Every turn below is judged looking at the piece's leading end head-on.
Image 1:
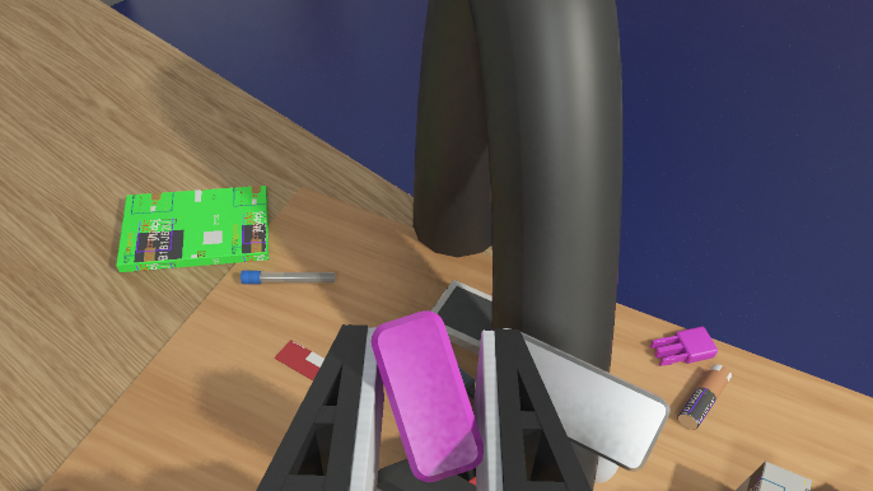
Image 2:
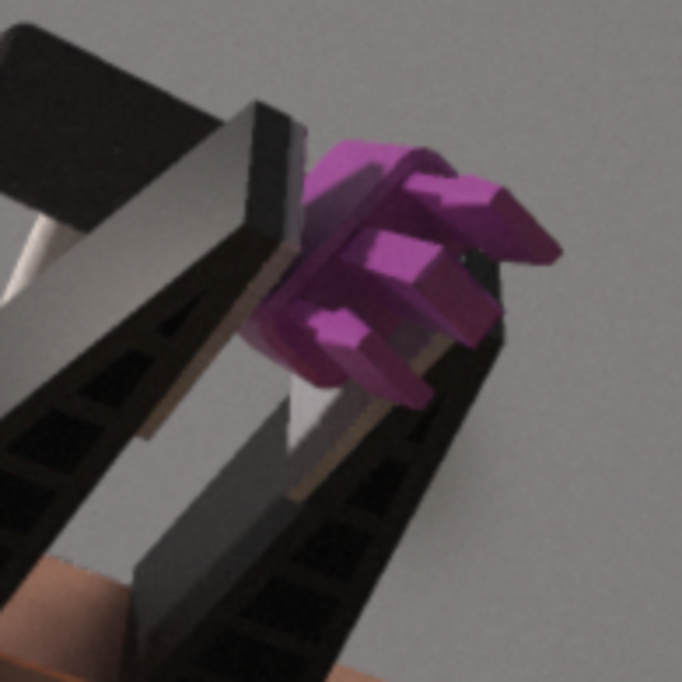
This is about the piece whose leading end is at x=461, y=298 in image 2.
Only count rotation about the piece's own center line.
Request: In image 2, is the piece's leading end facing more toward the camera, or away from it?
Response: Toward

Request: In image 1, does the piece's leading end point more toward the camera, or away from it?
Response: Away

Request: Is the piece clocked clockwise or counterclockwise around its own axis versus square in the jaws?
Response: Clockwise

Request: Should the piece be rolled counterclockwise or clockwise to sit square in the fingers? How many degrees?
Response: Counterclockwise, 19.5°
